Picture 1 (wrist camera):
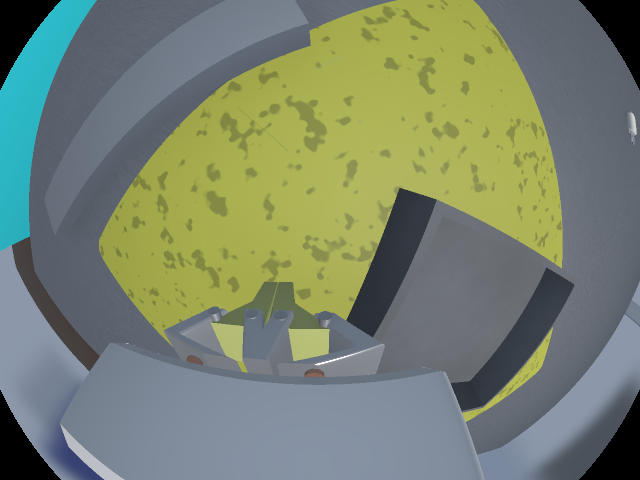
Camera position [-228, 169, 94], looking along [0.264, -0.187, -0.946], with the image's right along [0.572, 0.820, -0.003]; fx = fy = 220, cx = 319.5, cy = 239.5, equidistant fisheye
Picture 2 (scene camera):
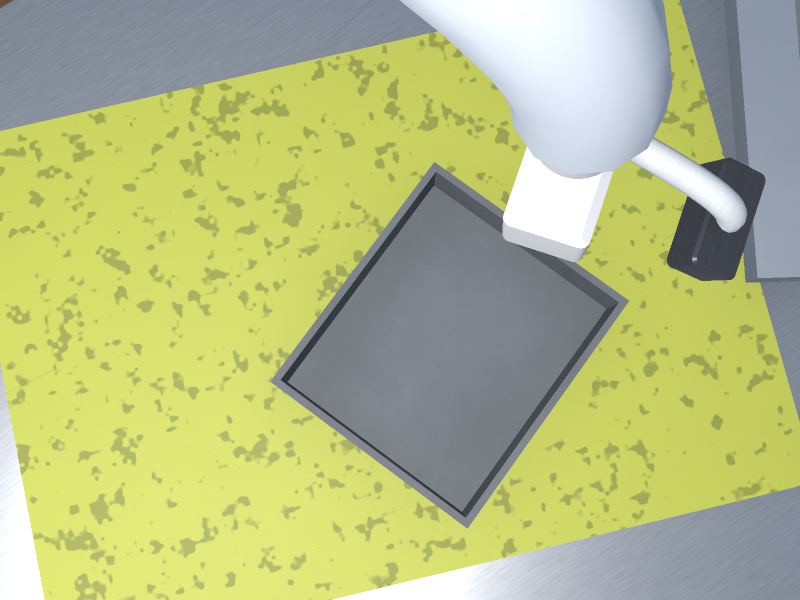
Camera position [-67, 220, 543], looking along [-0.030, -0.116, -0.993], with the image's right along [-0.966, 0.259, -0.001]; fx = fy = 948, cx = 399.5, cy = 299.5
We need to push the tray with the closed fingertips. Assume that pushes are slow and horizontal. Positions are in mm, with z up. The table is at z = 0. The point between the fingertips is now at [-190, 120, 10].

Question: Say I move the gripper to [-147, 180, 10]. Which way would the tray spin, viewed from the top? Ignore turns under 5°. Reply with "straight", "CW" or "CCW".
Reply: CW

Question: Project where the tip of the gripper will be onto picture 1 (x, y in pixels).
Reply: [430, 299]
